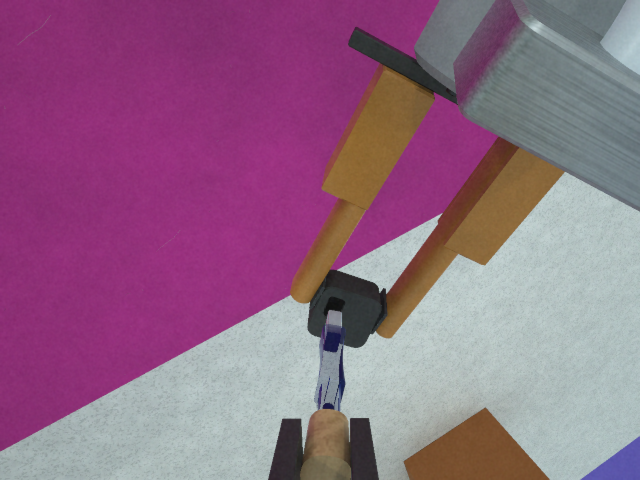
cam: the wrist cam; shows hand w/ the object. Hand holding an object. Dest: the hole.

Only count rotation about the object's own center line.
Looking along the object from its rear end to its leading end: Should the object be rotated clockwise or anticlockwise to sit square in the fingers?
Anticlockwise

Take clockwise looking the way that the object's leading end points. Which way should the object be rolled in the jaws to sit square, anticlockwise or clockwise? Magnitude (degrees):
12 deg anticlockwise

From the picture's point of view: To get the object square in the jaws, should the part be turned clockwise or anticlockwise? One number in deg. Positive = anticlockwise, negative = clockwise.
+12

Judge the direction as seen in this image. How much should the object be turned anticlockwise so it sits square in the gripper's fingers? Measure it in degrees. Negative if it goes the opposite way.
+12
